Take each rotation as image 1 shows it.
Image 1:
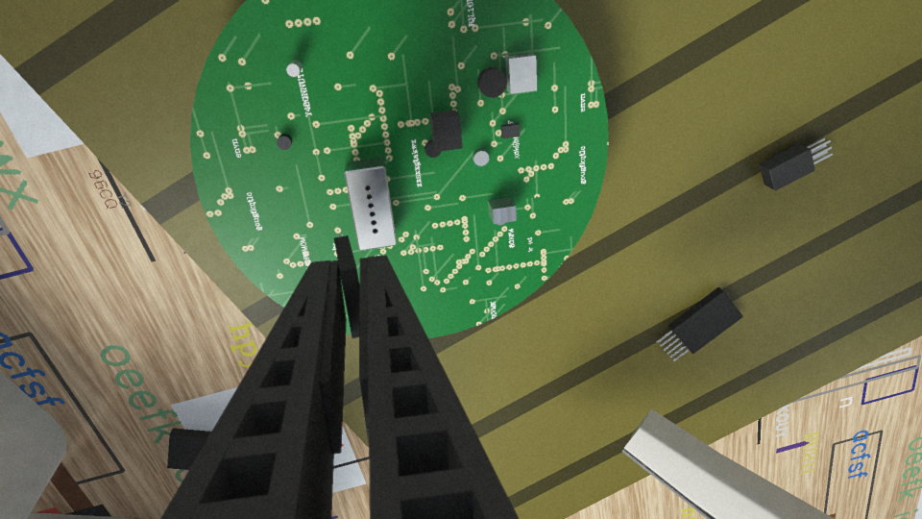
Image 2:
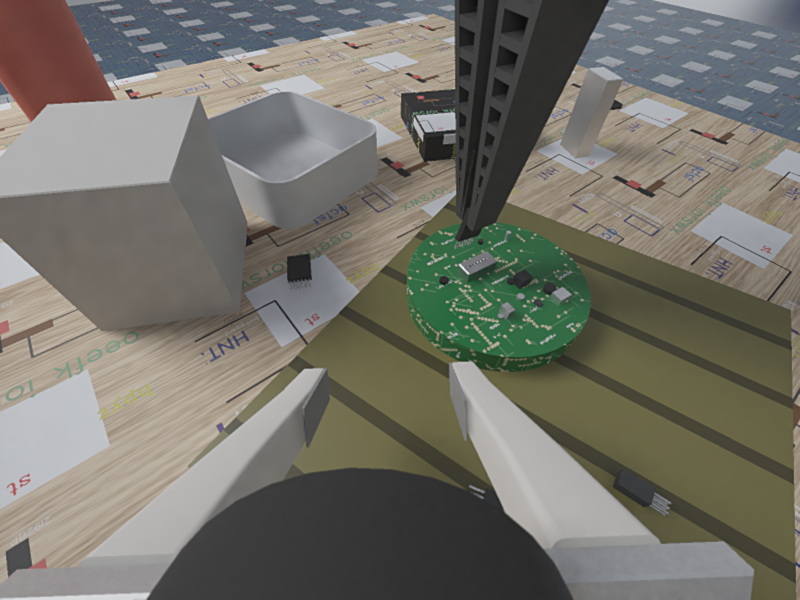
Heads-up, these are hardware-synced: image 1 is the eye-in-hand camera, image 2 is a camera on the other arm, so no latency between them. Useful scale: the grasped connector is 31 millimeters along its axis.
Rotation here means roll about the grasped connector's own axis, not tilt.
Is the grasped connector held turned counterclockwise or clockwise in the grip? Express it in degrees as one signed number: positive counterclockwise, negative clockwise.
3
